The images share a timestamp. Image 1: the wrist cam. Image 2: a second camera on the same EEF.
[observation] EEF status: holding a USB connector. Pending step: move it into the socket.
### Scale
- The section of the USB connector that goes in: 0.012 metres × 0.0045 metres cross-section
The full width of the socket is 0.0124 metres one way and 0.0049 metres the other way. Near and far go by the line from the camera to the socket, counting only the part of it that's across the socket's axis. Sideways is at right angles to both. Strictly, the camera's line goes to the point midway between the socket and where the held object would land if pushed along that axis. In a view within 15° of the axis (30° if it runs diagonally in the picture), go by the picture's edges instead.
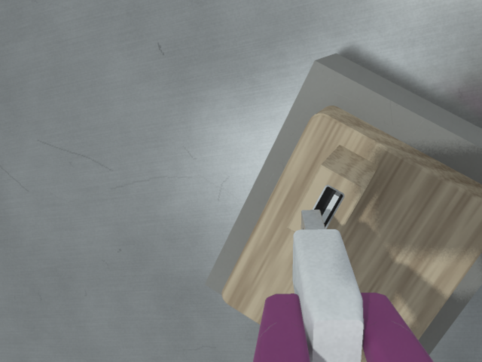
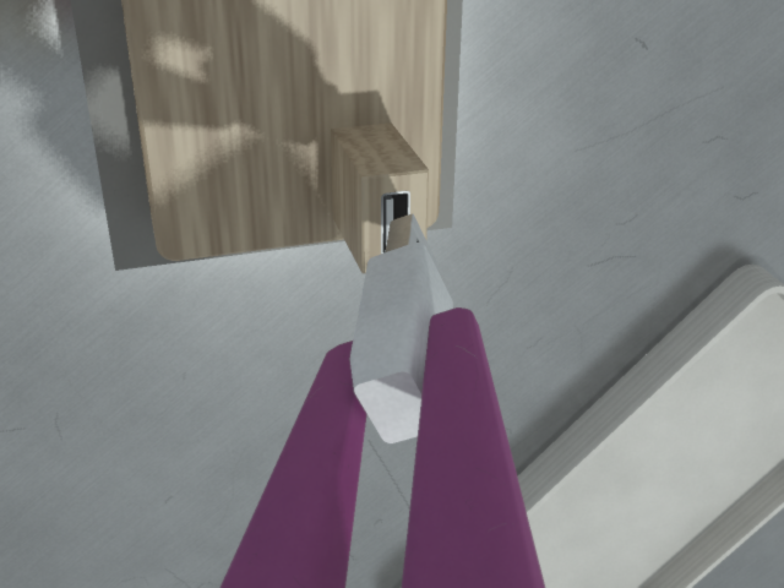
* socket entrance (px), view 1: (324, 209)
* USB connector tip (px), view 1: (310, 231)
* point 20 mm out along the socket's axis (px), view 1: (305, 236)
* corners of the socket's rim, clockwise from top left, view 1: (327, 185), (343, 195), (321, 233), (305, 224)
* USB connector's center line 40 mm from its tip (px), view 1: (334, 334)
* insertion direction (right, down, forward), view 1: [0.35, -0.27, 0.90]
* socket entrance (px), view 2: (395, 223)
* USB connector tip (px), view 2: (415, 244)
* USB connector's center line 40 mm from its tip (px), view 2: (398, 390)
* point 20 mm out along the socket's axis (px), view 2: (428, 275)
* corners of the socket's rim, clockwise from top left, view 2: (383, 195), (408, 192), (407, 251), (382, 254)
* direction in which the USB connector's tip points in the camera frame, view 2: [0.08, -0.56, 0.82]
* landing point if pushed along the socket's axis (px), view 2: (395, 214)
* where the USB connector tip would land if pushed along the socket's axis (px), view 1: (321, 215)
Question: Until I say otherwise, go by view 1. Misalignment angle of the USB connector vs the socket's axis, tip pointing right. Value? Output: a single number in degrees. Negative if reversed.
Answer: -20
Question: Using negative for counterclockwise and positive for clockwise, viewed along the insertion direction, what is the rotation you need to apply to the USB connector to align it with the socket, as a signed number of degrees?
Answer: +25°
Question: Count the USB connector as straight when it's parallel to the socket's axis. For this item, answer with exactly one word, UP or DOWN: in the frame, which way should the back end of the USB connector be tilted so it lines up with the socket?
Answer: UP
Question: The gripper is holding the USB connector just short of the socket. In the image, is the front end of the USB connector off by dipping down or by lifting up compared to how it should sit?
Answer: up
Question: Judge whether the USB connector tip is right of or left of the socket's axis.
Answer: left
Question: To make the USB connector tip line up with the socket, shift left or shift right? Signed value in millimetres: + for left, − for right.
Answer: -0.8
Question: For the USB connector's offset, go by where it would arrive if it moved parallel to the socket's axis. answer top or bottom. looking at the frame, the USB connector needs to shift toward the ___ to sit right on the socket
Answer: top
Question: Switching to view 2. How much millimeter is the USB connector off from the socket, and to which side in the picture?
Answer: 0.9 mm to the right
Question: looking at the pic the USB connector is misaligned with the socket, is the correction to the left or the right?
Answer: to the left
